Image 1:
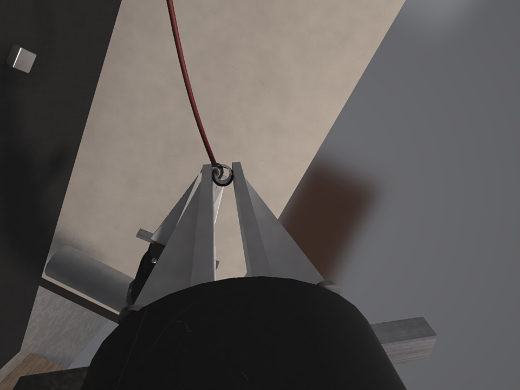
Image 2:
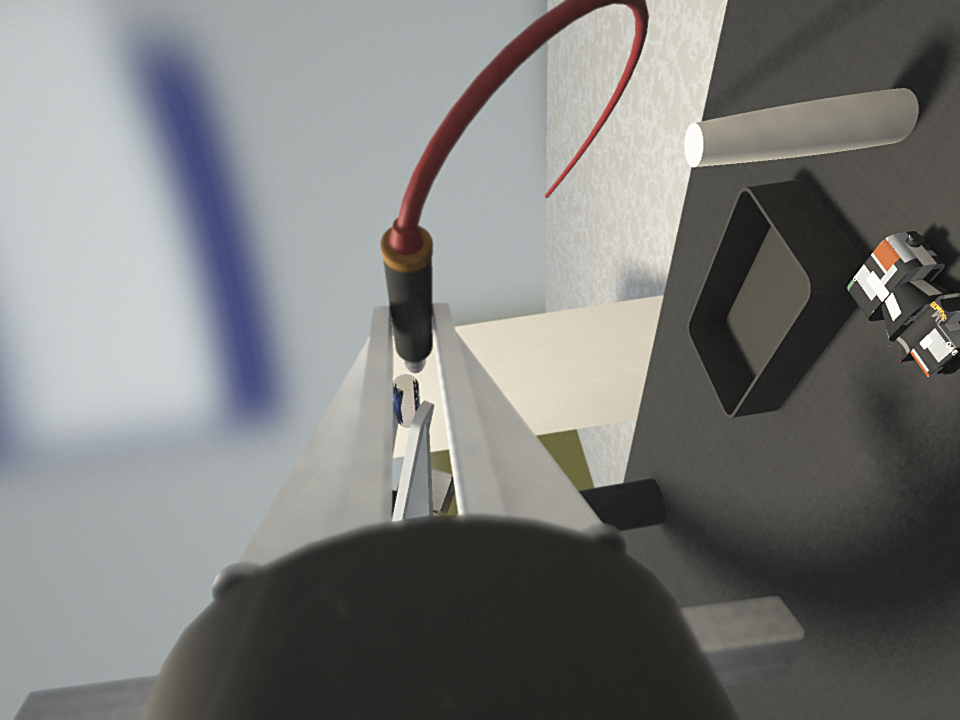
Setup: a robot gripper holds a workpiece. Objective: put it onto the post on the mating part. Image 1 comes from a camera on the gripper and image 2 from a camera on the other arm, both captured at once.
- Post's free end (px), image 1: [214, 172]
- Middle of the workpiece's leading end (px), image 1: [222, 173]
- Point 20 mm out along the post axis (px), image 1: [213, 173]
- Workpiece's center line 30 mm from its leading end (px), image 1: [222, 175]
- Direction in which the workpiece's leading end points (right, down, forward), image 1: [-0.13, -0.11, 0.99]
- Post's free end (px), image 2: [415, 365]
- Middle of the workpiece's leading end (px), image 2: [405, 386]
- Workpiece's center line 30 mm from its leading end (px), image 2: [408, 414]
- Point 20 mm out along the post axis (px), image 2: [417, 388]
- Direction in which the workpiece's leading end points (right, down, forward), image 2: [0.07, -0.45, -0.89]
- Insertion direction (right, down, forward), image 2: [0.07, -0.45, -0.89]
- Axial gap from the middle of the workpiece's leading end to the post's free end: 23.1 mm
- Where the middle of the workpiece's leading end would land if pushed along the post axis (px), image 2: [402, 359]
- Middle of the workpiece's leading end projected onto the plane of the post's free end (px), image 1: [222, 171]

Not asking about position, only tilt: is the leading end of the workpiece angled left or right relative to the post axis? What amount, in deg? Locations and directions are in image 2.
0°

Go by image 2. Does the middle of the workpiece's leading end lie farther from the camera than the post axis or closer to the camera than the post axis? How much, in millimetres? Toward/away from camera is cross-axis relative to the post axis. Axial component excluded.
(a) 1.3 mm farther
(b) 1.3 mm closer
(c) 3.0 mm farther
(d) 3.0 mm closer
c

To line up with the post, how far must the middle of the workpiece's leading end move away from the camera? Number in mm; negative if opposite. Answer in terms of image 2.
-3.0

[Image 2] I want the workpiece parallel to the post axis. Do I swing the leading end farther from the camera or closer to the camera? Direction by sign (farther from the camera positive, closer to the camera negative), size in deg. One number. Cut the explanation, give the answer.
0
